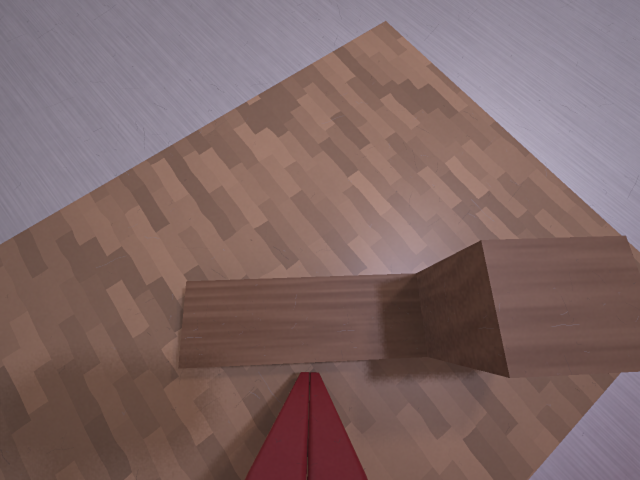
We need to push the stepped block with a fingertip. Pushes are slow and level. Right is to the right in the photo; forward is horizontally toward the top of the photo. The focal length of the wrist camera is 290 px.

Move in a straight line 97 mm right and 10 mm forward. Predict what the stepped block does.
It slides along with almost no turn.
